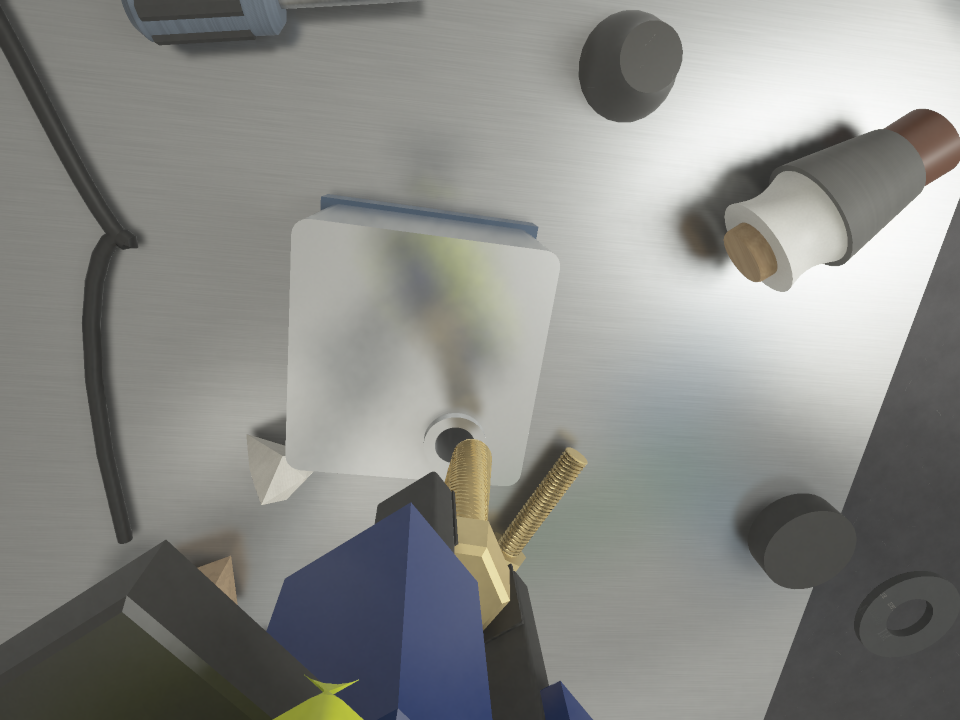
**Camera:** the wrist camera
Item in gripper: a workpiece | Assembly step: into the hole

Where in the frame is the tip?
(472, 457)
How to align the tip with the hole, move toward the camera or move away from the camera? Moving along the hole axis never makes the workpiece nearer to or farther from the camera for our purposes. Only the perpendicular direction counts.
away
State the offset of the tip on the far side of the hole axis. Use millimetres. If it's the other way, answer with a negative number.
-2.5
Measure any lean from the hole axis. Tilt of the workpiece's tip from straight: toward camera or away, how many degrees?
Away, 11°
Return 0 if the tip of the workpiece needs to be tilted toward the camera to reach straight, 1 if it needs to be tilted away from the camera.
0
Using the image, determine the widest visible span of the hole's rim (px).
40
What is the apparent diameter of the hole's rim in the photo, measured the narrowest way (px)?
35
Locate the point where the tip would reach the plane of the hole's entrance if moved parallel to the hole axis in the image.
(469, 436)
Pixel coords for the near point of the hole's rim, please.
(453, 427)
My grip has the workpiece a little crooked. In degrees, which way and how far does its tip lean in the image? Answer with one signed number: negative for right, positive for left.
-6°
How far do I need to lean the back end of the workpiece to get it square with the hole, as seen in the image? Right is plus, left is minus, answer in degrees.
6°
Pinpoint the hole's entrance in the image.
(455, 445)
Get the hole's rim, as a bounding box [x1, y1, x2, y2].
[434, 427, 475, 463]
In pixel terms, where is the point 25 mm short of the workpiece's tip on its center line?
(466, 491)
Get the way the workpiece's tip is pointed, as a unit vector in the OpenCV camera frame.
[0.04, -0.18, 0.98]
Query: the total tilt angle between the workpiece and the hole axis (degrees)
12
